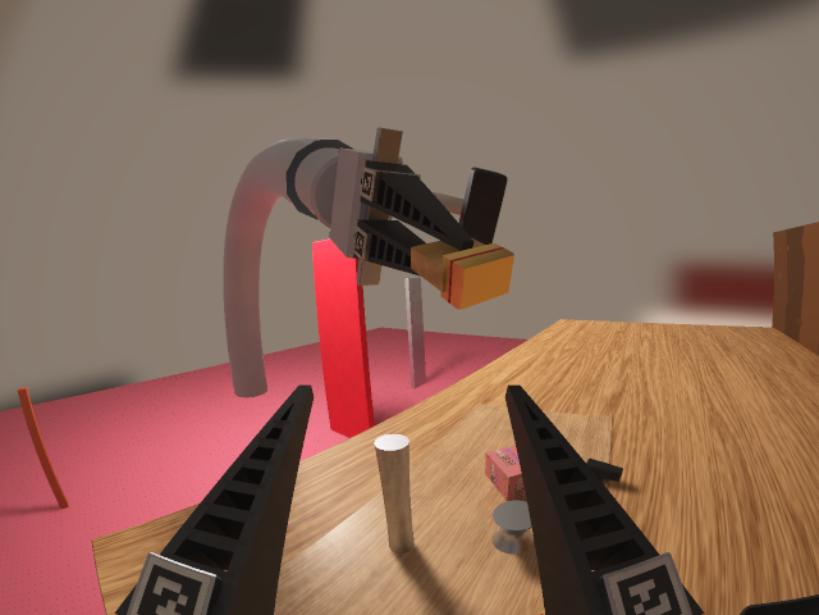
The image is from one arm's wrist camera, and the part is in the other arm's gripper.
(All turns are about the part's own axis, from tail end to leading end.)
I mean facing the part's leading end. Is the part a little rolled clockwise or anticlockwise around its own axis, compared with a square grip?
Anticlockwise

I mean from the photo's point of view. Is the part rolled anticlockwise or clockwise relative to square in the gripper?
Anticlockwise

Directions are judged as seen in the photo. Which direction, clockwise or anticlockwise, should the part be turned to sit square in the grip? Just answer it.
Clockwise
